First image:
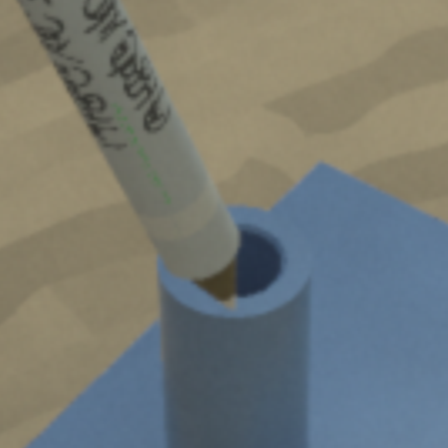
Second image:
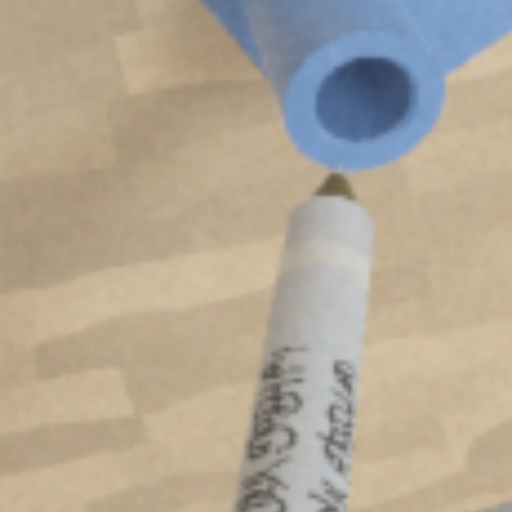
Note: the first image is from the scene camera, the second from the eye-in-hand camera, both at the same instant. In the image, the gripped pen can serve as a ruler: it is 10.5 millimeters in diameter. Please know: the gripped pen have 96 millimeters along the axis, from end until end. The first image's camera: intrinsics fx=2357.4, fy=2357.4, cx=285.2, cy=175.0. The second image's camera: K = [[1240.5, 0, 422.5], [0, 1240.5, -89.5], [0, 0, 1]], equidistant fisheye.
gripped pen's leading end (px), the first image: [232, 306]
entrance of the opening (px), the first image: [234, 260]
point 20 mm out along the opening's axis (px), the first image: [233, 153]
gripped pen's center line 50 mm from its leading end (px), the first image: [100, 58]
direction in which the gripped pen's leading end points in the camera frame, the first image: [0.30, 0.63, 0.72]
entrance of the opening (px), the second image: [365, 103]
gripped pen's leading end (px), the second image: [339, 169]
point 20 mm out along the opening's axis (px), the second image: [408, 196]
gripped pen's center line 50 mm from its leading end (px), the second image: [298, 454]
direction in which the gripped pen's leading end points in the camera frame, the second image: [0.03, -0.38, 0.92]
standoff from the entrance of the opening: 1.2 mm
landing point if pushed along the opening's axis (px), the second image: [337, 164]
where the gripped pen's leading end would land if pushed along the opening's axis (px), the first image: [232, 312]
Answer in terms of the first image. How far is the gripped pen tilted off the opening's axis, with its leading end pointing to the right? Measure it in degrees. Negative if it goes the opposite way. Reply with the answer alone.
18
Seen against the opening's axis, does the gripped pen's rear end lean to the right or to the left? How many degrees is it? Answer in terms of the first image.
left, 18°
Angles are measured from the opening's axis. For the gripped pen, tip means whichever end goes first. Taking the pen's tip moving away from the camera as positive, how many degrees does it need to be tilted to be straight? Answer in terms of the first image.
-5°
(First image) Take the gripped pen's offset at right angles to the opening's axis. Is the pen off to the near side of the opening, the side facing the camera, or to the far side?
near
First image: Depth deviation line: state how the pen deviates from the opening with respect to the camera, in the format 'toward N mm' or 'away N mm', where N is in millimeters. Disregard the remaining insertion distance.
toward 9.8 mm
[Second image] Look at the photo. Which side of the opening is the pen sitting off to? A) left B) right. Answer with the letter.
A
